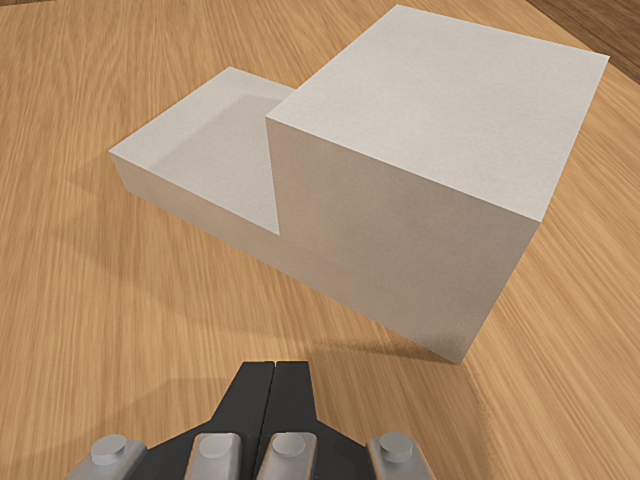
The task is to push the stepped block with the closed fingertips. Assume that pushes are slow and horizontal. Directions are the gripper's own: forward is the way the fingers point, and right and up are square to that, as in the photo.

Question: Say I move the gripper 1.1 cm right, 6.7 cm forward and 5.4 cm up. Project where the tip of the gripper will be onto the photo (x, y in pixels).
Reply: (324, 144)

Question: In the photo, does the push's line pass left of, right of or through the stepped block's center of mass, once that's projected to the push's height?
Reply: Left of it

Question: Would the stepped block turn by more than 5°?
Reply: Yes.
